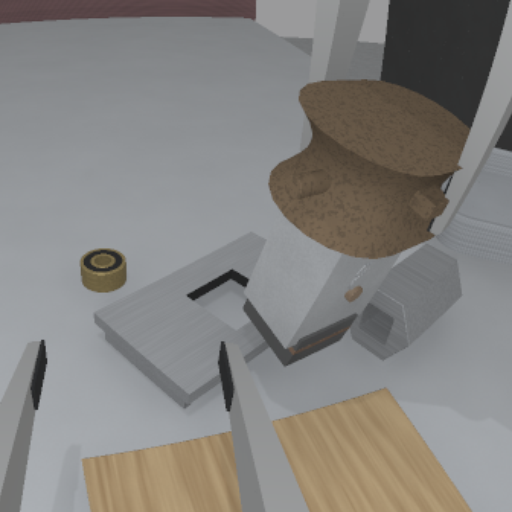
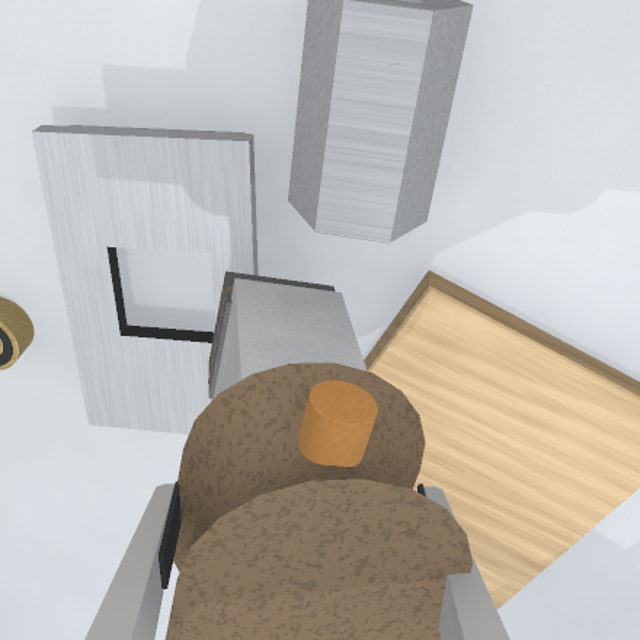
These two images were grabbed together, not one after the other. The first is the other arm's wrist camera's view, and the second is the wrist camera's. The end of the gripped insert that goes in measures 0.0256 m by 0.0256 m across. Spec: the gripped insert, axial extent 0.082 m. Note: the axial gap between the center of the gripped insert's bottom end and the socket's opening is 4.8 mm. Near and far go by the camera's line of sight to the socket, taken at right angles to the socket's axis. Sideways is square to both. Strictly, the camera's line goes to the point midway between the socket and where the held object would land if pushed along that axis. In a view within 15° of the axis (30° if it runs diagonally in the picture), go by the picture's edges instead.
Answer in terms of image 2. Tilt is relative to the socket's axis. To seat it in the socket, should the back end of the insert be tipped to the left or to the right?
left

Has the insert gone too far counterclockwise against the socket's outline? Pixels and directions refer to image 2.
No

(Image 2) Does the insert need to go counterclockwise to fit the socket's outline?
Yes
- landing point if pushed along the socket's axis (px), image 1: (288, 337)

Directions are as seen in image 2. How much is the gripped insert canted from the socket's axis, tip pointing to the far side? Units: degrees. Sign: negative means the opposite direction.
+6

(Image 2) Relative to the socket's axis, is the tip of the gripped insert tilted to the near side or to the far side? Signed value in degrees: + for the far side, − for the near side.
+6

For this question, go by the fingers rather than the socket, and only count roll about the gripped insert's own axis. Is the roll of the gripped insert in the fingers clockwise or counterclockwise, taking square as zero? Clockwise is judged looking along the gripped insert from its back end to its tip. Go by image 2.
clockwise
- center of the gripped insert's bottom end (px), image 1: (290, 326)
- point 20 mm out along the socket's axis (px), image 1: (239, 253)

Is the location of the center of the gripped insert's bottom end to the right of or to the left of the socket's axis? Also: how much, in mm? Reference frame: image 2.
26 mm right
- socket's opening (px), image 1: (234, 297)
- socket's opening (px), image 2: (163, 296)
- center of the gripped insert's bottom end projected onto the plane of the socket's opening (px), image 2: (272, 311)
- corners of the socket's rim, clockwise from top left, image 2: (106, 246), (210, 253), (217, 343), (120, 335)
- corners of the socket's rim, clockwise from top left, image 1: (185, 295), (232, 268), (282, 299), (236, 330)
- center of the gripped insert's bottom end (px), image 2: (269, 322)
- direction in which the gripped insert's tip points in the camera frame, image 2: [-0.10, -0.50, 0.86]

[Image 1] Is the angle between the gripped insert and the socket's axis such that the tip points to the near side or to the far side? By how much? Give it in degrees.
8° to the far side
